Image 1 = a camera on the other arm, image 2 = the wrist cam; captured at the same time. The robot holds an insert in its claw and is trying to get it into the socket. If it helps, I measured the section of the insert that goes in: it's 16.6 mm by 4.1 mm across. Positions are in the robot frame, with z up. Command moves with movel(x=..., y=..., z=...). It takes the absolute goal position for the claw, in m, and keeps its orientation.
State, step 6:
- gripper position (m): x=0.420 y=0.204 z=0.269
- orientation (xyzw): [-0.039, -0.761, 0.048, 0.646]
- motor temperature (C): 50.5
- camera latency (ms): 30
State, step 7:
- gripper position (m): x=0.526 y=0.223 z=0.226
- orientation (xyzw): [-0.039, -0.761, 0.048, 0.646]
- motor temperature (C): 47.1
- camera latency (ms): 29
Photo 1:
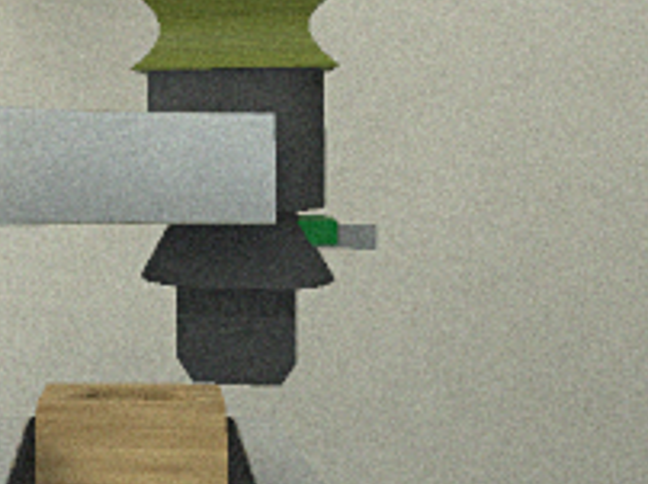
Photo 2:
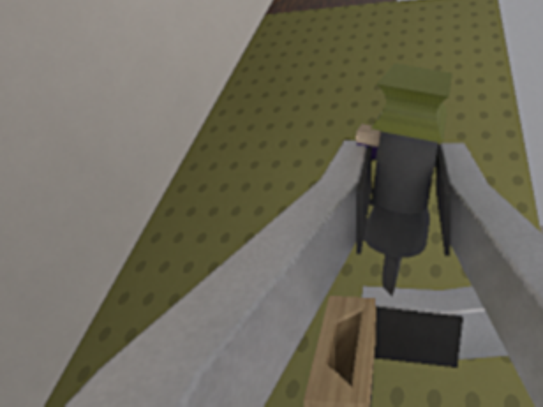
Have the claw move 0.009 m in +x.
movel(x=0.535, y=0.223, z=0.226)
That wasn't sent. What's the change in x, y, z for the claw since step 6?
x=0.106 y=0.019 z=-0.043
